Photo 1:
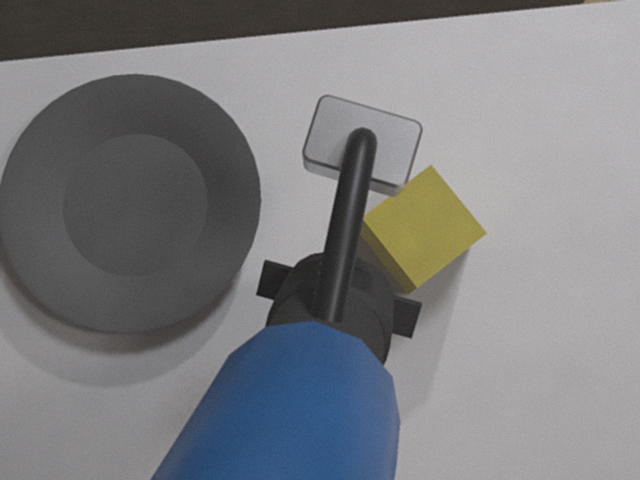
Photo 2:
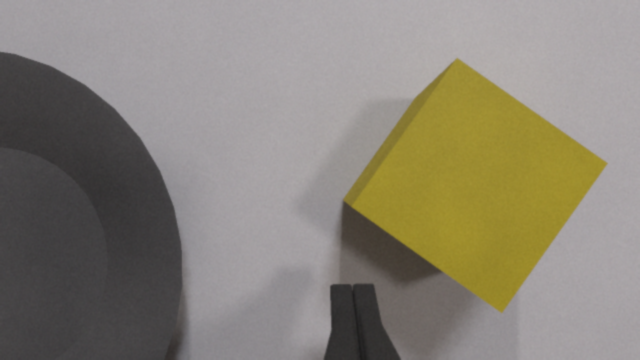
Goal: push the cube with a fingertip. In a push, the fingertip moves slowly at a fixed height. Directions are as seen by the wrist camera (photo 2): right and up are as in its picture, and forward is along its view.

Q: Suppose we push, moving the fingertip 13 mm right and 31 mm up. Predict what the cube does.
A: It slides, and turns clockwise by about 15° (seen from above).

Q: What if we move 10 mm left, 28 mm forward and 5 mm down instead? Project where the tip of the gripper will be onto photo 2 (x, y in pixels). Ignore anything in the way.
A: [321, 286]

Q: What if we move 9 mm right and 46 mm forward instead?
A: [364, 263]
